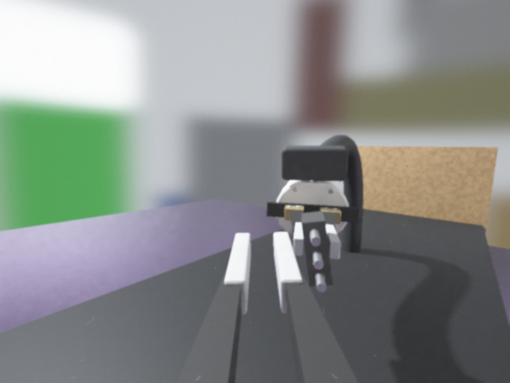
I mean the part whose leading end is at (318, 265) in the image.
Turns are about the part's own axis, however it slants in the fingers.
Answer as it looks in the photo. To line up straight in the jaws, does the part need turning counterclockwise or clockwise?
Clockwise
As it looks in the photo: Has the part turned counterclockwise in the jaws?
Yes
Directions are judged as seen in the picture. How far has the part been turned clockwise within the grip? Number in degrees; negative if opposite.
-10
